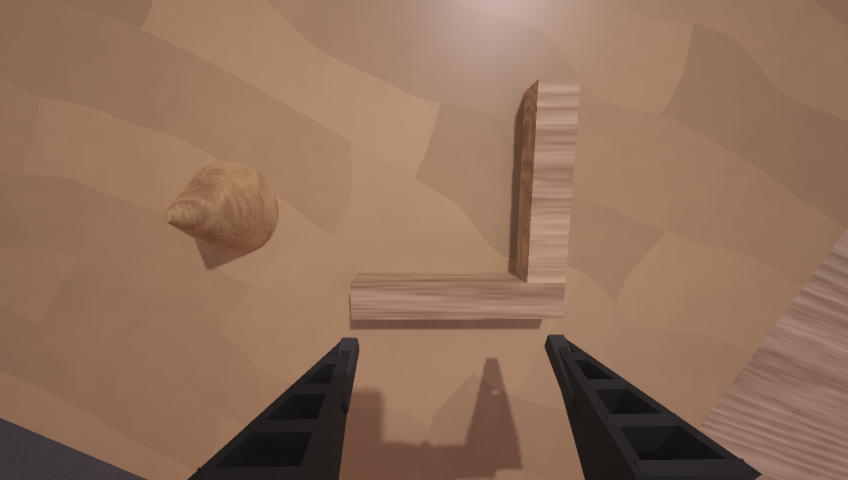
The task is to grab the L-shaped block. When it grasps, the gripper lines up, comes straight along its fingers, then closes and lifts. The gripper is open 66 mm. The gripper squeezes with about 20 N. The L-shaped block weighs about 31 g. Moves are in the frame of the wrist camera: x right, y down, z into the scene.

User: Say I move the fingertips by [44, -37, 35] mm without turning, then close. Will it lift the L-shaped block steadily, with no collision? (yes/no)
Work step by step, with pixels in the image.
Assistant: Open fingertips: [470, 239] and [612, 237]
Their height above the table: 7 mm
Way in: clear.
The fingers overlap it by 13 mm from their tips.
Width at the pads: 16 mm
Once gripped, the pads press on it head-on.
Weight: about 31 g
Center of mass: [496, 245]
The pads can hold that.
Answer: yes
